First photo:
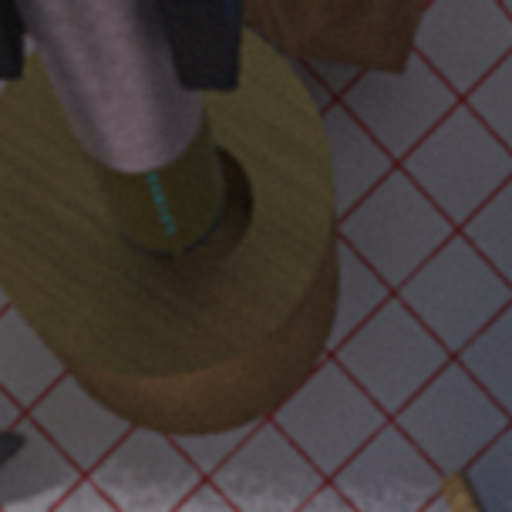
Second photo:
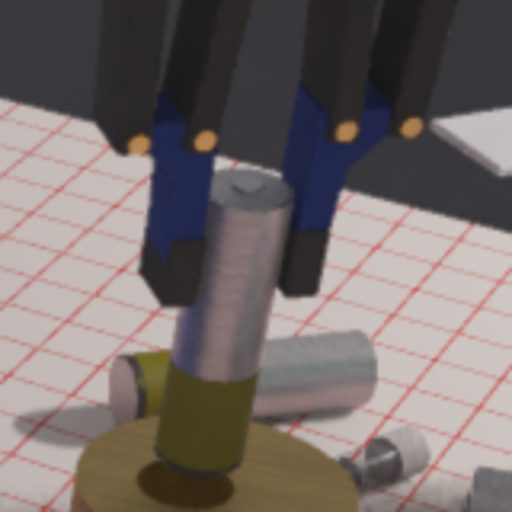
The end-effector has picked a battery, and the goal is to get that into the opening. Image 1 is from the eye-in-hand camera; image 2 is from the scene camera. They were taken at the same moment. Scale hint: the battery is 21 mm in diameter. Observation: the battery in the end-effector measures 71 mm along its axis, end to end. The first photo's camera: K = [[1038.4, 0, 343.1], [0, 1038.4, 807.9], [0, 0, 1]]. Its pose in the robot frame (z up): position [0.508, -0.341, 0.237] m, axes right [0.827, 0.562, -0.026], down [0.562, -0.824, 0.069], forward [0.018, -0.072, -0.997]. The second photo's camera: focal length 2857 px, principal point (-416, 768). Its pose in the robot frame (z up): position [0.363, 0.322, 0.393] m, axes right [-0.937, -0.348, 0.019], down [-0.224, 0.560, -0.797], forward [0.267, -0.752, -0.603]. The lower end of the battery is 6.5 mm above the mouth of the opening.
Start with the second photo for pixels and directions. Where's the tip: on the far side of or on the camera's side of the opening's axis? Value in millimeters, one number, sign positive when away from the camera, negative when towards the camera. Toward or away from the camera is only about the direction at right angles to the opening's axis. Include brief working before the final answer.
The second photo: tip at (198, 454), opening at (185, 483)
The first photo: tip at (167, 197), opening at (191, 203)
Let g be the gap along the axis, d the offset away from the second photo's camera, and s the offset to the right in the second photo
s ≈ 1.8 mm
In the second photo it looks 7.4 mm out along the axis: 0.86 g + 0.51 d = 7.4
In the first photo it looks 2.1 mm out along the axis: 0.46 g - 0.6 d + 0.65 s = 2.1
Solving: g = 6.5 mm, d = 3.5 mm
=> +3.5
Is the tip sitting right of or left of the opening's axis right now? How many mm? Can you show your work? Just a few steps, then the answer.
Tip at (198, 454), opening at (185, 483)
Gap along the axis ≈ 6.5 mm
Pushed straight in, it lands at (194, 477)
Its miss has a component of 7.5 px right
Scale that way ≈ 4.26 px/mm
Offset = 7.5 / 4.26 = 1.8 mm
=> 1.8 mm right
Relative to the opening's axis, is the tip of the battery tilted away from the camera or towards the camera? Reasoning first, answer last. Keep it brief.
If it were straight, the battery would be seen about 60° from end-on
It's seen about 58° from end-on
Its tail end leans 60 - 58 = 2° towards the camera, so its tip points away from the camera
=> away
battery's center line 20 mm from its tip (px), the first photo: (143, 128)
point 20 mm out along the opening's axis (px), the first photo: (170, 141)
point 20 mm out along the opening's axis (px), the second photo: (197, 410)
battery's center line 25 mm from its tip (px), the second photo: (214, 363)
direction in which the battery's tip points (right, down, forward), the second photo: [-0.02, 0.77, 0.63]
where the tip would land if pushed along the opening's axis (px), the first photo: (174, 216)
